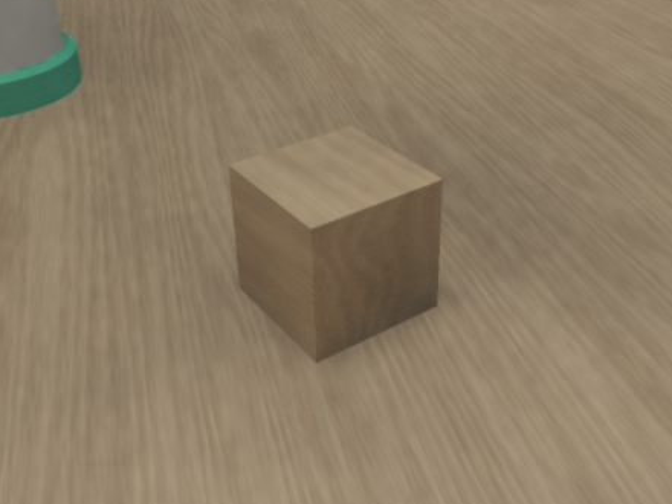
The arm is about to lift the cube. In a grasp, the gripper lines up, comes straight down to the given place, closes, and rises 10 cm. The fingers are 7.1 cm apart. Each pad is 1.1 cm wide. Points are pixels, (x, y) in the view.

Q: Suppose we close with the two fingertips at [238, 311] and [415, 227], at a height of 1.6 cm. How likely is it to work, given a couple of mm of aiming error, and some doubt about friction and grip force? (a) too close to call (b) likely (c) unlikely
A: b
